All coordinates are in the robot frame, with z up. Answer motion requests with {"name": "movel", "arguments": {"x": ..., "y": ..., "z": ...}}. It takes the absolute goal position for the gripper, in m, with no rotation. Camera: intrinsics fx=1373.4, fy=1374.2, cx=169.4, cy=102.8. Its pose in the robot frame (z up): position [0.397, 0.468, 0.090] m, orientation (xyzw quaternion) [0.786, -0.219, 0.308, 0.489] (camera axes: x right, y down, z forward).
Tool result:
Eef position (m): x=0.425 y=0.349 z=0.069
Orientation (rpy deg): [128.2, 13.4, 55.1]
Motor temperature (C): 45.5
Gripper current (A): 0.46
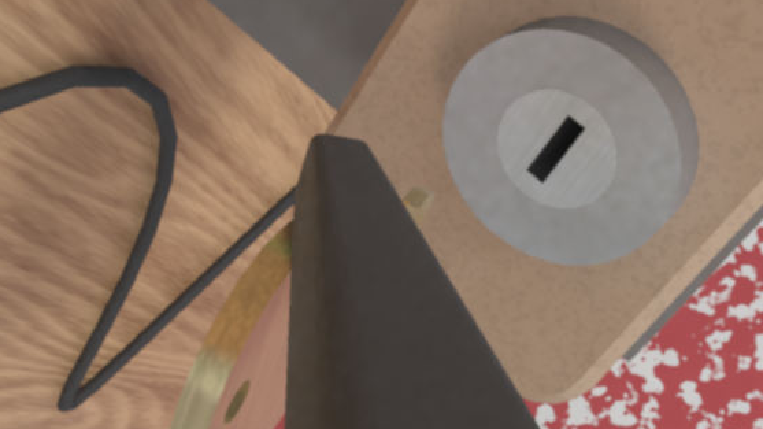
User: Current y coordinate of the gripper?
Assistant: 0.349 m

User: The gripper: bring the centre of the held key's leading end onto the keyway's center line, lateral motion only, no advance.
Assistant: {"name": "movel", "arguments": {"x": 0.426, "y": 0.351, "z": 0.074}}

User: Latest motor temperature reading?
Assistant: 45.5 C
